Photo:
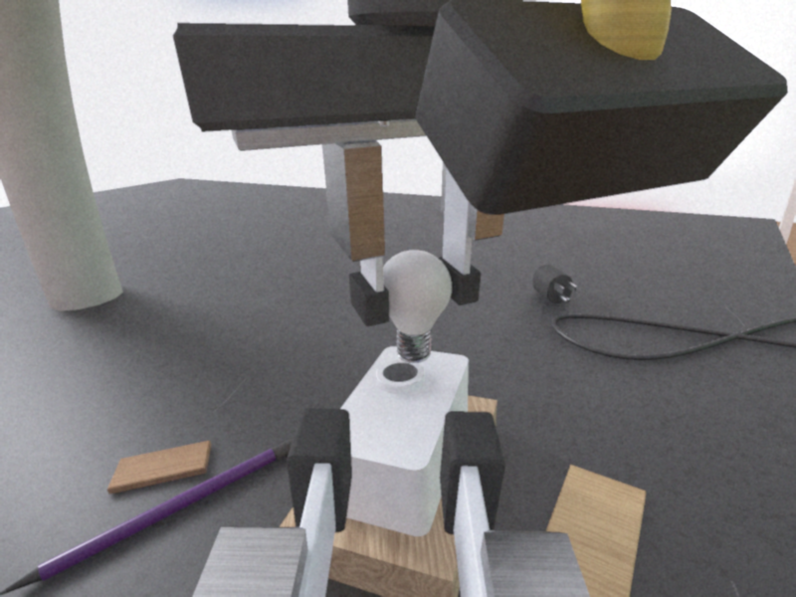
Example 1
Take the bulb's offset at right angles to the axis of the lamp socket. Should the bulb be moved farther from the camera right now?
No
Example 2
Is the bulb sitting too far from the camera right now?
Yes
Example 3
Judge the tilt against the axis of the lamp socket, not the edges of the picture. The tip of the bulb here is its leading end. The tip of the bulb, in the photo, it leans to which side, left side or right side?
left
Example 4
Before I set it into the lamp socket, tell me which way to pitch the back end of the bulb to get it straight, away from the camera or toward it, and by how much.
Away from the camera by 5.8°
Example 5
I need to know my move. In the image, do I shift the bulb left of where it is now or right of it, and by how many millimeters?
Left of it, 7.2 mm
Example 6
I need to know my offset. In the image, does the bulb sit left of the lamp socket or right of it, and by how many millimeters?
Right of it, 7.2 mm
